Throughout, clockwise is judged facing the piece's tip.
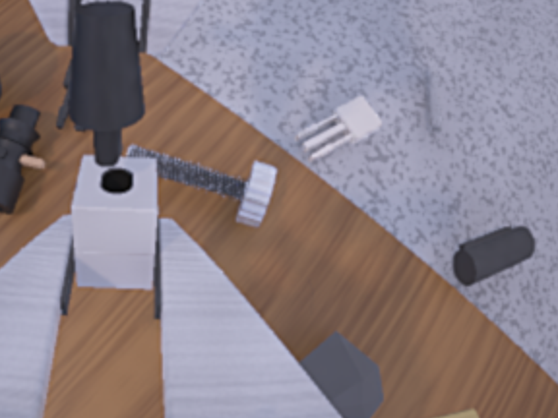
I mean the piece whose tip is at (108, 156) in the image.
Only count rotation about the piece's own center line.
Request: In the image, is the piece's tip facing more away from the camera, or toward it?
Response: Away
